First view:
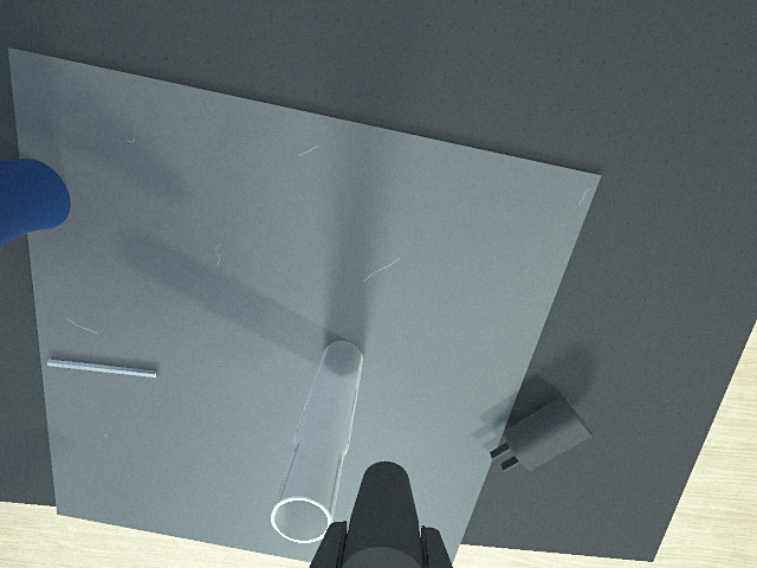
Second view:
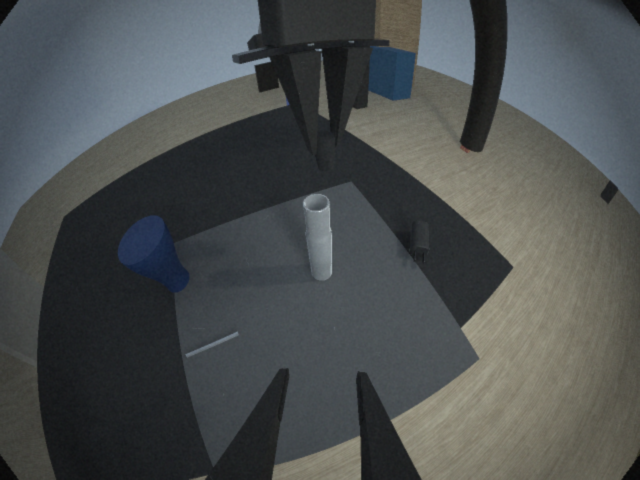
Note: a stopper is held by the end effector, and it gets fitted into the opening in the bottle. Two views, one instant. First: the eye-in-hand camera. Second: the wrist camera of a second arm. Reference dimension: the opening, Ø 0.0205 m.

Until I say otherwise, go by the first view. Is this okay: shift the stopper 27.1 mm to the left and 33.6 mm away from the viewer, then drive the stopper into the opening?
No. Swing the stopper's rear end 5° away from the viewer, pivoting on its tip. Then make that move, and push it straight in.
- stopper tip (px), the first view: (385, 481)
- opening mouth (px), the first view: (301, 520)
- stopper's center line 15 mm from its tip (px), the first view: (384, 518)
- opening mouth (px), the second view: (316, 202)
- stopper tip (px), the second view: (326, 167)
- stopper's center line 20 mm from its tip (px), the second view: (324, 149)
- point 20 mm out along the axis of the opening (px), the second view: (314, 184)
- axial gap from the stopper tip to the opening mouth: 8.0 mm
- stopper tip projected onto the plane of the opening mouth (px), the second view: (326, 173)
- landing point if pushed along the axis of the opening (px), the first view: (386, 462)
